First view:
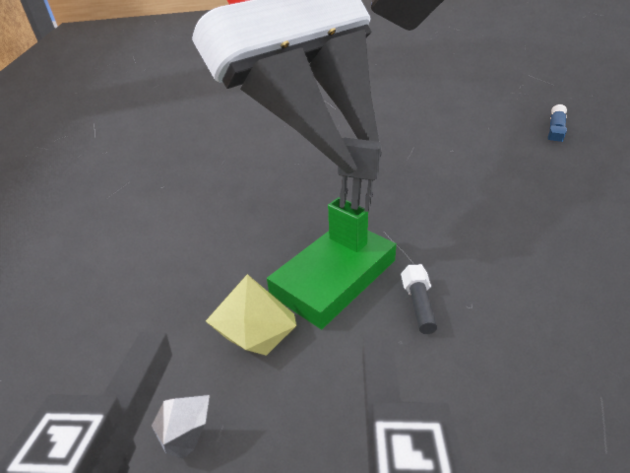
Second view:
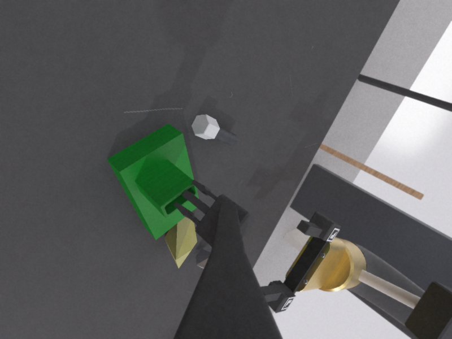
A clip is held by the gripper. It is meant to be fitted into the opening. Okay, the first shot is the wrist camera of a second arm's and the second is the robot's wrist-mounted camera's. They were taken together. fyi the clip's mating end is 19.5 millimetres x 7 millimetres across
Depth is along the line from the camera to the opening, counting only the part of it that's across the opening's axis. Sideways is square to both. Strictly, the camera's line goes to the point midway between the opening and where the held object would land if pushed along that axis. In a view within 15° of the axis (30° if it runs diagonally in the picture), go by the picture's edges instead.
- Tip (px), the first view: (355,206)
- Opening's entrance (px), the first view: (347,206)
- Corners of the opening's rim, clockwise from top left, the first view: (330,204), (339,198), (365,209), (357,216)
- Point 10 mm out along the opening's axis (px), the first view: (347,193)
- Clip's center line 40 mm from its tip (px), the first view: (360,145)
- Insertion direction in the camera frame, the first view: [0.05, 0.78, 0.63]
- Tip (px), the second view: (187,194)
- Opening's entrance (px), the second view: (180,200)
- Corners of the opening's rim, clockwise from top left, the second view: (164,206), (193,184), (196,193), (167,215)
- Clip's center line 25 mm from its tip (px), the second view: (215,217)
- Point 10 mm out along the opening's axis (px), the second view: (191,210)
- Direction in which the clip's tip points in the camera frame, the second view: [-0.68, -0.41, 0.61]
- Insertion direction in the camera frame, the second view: [-0.70, -0.48, 0.53]
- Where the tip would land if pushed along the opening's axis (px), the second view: (186,193)
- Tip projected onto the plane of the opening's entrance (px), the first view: (355,207)
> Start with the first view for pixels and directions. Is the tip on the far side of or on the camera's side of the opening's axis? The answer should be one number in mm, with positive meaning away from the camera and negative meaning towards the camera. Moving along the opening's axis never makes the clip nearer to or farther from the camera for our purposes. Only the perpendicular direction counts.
-1.1
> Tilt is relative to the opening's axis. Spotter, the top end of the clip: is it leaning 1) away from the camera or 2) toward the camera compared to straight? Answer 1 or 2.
1
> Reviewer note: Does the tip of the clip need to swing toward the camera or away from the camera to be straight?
The tip needs to swing 5° away from the camera.
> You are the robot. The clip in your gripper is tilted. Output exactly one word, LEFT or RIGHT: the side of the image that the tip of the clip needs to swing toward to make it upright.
RIGHT
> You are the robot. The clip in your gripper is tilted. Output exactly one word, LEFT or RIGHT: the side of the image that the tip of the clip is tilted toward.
LEFT
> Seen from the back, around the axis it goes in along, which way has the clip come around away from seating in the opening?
Counterclockwise
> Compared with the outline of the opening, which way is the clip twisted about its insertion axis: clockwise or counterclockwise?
It's twisted counterclockwise.
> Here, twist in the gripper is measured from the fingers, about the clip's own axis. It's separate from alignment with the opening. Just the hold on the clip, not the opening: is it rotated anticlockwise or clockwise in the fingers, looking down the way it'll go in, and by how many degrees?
Anticlockwise, 31°
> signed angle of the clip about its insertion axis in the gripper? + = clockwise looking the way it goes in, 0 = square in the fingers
-31°
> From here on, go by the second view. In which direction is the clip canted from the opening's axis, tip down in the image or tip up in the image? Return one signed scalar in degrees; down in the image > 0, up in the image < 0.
2
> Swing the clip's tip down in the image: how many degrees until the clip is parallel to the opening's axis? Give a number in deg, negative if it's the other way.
-2
